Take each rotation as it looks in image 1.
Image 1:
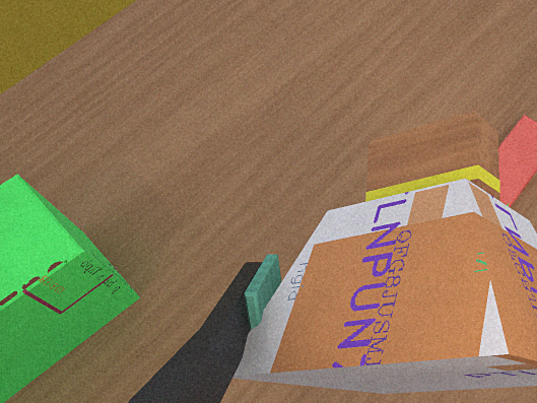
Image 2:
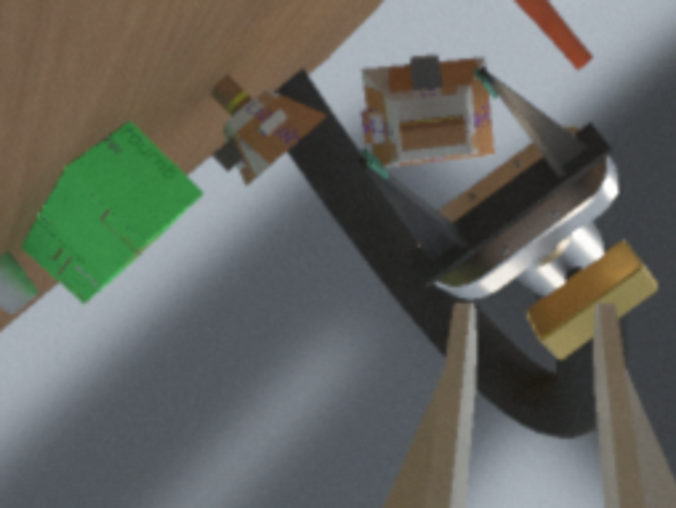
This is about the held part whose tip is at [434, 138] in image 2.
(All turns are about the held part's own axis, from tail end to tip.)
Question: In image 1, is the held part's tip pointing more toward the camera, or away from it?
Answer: away
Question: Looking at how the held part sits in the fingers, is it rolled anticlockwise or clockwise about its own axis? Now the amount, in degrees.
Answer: anticlockwise, 31°
